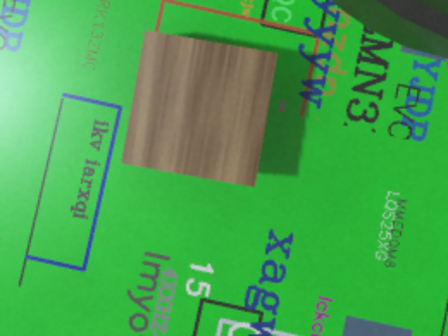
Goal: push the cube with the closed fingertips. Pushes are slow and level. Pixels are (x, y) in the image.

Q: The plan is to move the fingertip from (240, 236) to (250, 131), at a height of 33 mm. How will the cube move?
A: It slides, and turns counterclockwise by about 35° (seen from above).
